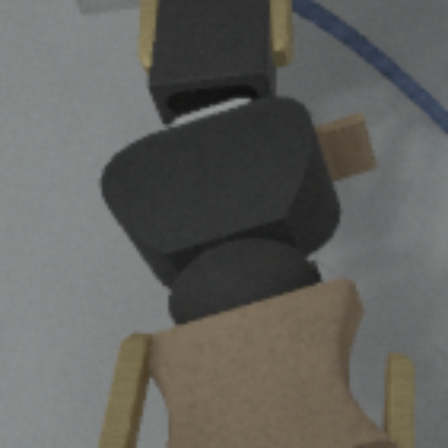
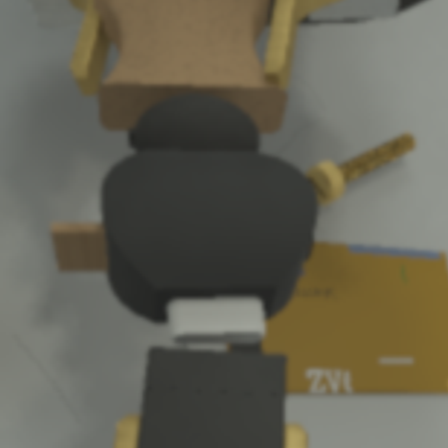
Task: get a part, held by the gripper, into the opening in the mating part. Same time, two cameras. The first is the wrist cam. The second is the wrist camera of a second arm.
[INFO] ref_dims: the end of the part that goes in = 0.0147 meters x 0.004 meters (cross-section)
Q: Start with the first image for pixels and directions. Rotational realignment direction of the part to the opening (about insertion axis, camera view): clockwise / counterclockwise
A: clockwise
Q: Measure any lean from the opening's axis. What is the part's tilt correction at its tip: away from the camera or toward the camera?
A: The tip needs 3° toward the camera.
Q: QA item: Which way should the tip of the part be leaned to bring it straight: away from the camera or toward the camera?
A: The tip should be leaned 3° toward the camera.
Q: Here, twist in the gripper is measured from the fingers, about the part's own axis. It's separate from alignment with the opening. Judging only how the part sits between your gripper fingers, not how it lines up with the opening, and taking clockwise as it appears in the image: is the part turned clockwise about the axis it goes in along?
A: No
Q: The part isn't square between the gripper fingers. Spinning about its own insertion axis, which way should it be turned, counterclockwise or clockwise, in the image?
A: clockwise
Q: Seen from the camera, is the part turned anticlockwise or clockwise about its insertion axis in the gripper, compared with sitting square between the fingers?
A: Anticlockwise
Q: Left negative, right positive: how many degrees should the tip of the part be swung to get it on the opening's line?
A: 9°
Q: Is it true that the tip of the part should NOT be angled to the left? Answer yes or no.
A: yes
